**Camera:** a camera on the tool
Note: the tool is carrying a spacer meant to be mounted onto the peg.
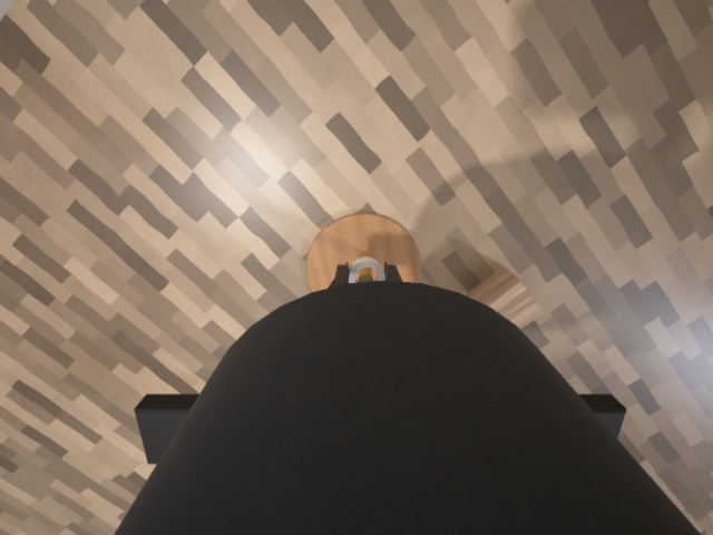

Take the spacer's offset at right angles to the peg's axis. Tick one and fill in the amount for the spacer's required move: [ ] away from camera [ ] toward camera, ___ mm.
Away from camera, 4.3 mm

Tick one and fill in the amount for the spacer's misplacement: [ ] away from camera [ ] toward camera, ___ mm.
Toward camera, 4.3 mm

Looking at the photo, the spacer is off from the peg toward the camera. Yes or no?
Yes
